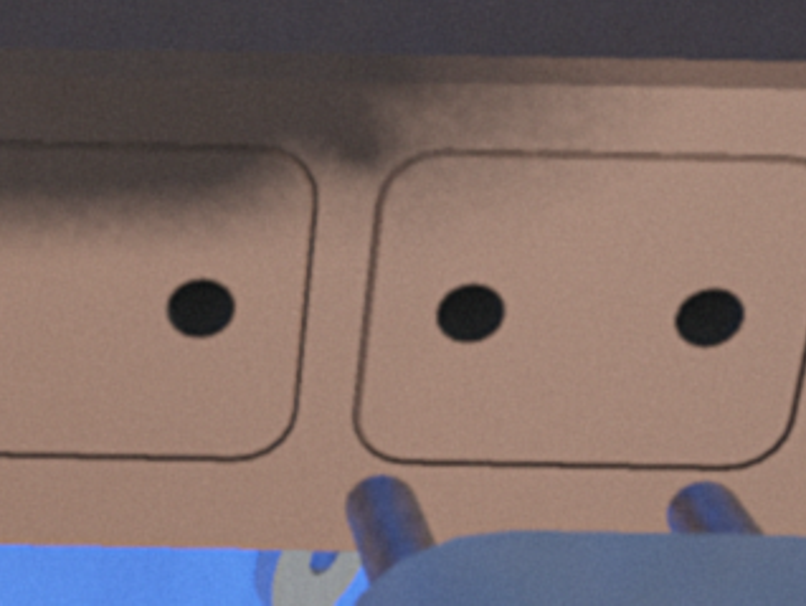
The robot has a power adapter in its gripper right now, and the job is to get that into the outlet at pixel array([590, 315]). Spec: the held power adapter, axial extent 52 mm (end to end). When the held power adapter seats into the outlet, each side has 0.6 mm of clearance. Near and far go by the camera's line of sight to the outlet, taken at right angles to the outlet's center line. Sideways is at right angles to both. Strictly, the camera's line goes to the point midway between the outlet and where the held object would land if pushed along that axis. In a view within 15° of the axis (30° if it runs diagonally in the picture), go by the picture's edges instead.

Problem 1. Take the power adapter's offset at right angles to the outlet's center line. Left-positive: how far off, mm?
9.6 mm

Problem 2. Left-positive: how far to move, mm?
-9.6 mm

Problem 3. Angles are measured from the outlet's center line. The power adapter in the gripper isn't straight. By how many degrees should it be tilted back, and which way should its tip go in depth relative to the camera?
6°, tip toward the camera

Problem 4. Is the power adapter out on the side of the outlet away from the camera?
No

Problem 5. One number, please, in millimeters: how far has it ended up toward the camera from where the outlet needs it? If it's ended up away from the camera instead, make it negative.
+12.7 mm

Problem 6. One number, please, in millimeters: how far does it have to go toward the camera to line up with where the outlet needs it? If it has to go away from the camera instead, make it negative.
-12.7 mm

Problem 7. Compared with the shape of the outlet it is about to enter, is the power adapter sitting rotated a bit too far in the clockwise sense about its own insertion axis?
No

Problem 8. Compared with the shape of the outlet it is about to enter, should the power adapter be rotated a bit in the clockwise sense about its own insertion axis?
Yes

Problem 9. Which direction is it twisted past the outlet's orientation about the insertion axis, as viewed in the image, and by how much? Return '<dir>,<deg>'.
counterclockwise,2
